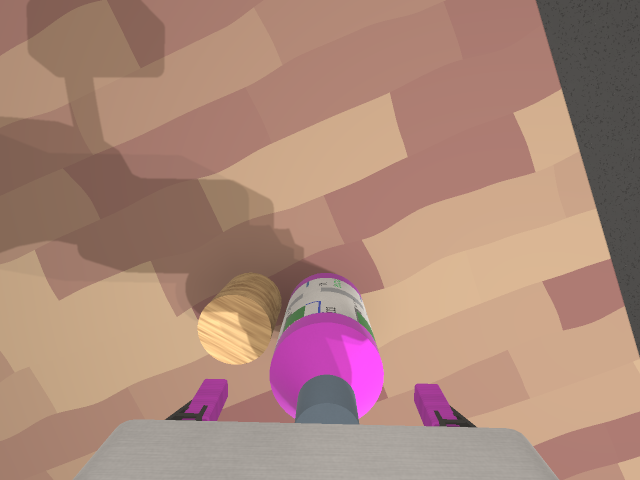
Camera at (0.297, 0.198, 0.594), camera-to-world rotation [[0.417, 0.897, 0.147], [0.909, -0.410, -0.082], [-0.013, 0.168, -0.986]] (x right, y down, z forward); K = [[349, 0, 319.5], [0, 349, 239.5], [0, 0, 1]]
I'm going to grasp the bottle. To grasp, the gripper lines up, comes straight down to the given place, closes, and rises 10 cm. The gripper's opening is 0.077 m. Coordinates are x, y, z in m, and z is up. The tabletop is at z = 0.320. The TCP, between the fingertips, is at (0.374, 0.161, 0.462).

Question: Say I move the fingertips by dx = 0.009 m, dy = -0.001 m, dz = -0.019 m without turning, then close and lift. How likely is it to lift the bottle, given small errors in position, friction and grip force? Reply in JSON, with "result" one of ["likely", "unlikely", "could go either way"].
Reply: {"result": "could go either way"}

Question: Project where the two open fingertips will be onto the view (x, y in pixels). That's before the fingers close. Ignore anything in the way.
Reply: (246, 381) and (409, 385)
